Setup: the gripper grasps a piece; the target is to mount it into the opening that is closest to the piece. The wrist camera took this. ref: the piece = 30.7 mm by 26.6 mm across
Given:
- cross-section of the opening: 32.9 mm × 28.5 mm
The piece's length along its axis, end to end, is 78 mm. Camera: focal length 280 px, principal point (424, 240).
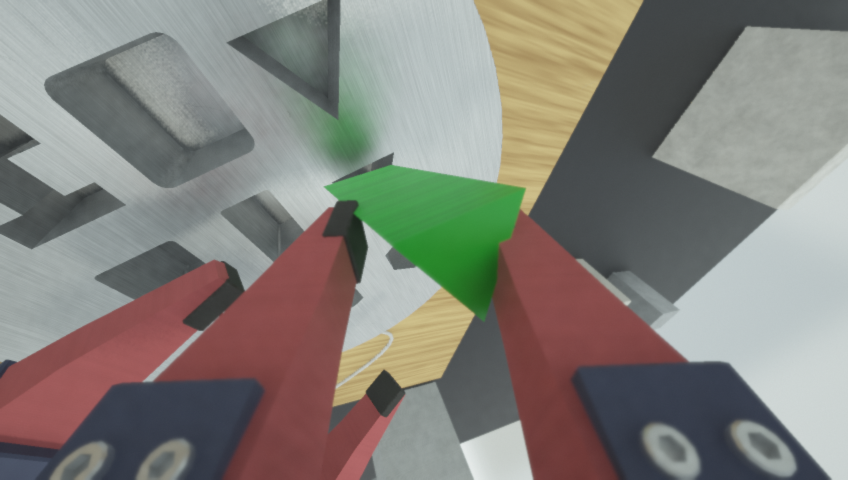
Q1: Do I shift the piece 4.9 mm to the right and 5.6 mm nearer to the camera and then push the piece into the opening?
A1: No. That move goes the wrong way. Tilt the piece's rear end 12° to the left and 17° further from the camera, pivoting on its tip. Turn it 12° anticlockwise, as seen from its rear end. Shift the piece 4.9 mm to the right and 5.6 mm further from the camera. Then guide it straight in.
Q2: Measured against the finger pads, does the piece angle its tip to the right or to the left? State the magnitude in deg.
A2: 27° left
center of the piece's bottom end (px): (365, 195)
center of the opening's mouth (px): (371, 183)
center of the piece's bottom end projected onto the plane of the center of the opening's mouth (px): (357, 177)
